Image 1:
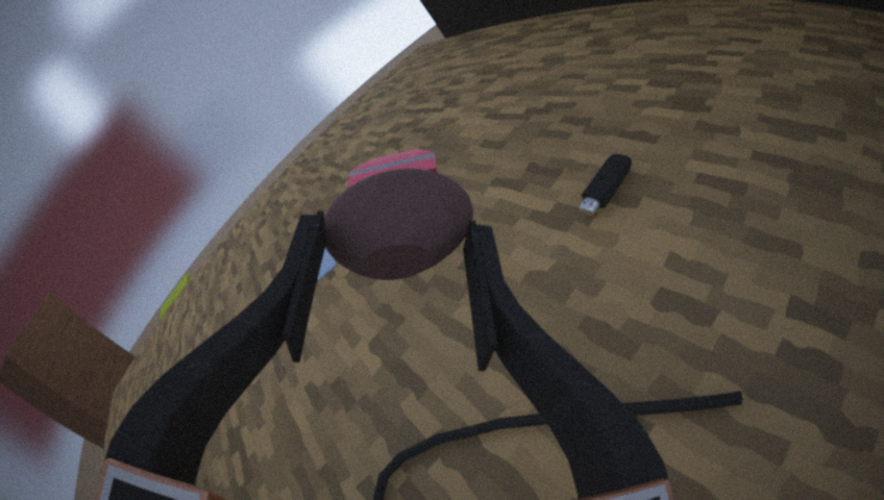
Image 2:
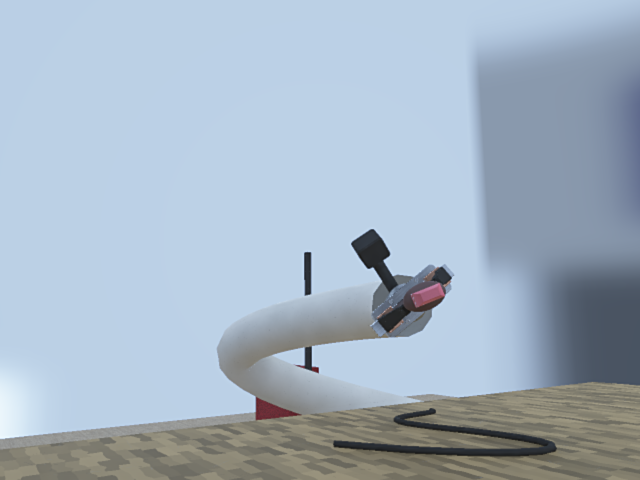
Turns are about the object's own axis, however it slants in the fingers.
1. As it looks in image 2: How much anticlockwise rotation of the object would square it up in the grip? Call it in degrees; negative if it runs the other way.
+17.8
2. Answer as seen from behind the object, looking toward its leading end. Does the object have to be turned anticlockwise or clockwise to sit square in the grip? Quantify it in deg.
Clockwise, 17.8°
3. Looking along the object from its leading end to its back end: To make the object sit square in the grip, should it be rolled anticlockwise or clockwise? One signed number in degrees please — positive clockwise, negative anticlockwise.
-17.8
